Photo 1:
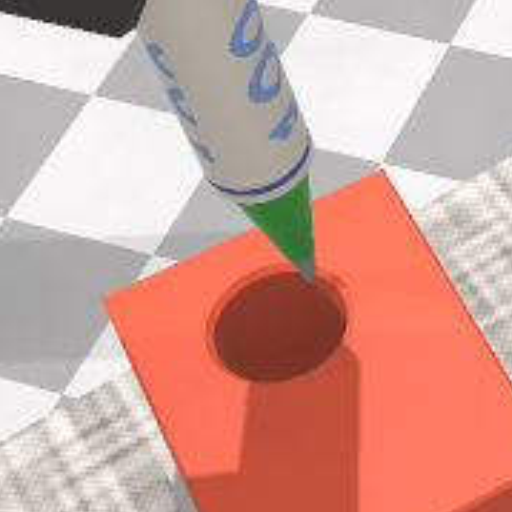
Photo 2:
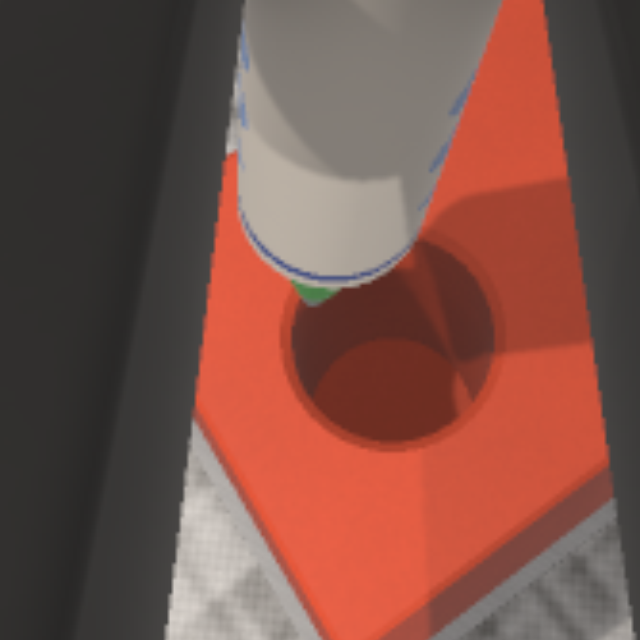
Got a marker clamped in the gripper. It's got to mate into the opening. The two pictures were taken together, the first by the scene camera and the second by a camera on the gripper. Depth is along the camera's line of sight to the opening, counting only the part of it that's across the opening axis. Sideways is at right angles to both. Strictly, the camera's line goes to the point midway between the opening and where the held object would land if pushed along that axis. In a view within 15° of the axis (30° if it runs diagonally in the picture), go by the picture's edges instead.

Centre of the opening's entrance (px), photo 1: x=279, y=321
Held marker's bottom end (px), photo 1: x=311, y=277
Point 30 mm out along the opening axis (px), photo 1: x=235, y=199
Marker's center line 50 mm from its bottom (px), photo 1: x=229, y=89
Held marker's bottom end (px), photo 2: x=312, y=299
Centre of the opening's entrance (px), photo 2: x=393, y=332
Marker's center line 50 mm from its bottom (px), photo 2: x=346, y=119
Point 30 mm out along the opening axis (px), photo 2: x=395, y=240
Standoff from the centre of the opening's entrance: 0.2 mm
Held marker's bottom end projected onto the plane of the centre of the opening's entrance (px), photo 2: x=312, y=299
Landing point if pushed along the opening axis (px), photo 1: x=311, y=278
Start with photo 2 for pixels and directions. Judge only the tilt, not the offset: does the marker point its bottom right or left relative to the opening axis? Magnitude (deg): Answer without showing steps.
Left, 5.2 degrees
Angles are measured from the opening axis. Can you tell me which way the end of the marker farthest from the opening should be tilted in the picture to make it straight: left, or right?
Left
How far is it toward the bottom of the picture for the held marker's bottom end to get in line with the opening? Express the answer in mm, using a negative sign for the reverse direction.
3.2
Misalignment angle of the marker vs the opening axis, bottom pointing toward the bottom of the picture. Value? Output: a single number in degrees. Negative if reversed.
-0.6
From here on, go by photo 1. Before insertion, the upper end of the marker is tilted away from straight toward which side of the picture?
Left
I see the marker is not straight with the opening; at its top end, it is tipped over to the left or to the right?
It is tipped to the left.
